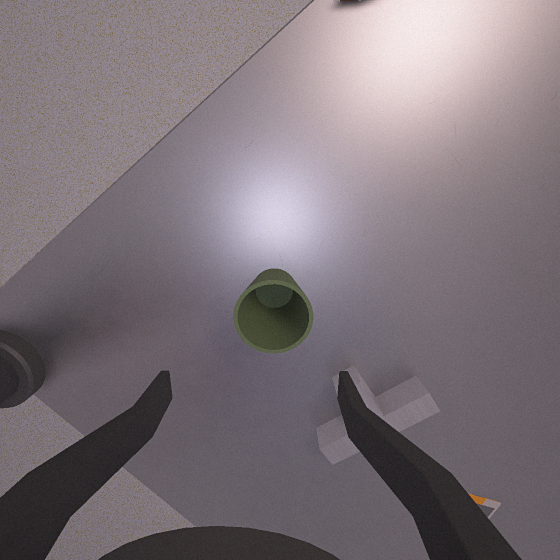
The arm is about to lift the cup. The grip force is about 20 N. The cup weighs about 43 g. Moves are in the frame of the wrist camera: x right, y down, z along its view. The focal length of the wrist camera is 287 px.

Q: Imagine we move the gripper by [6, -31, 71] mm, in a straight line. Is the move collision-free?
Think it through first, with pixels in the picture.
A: Path of the gripper's tip: [254, 385] to [271, 304]
Height above the table: 174 mm to 97 mm
Nothing is in the way.
Answer: Yes.

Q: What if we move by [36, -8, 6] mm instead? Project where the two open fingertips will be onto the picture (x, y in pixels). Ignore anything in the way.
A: [251, 364] and [411, 365]

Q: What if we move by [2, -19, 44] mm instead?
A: [202, 327] and [327, 327]

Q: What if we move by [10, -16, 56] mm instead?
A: [219, 329] and [336, 330]

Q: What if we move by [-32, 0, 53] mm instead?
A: [152, 354] and [272, 355]
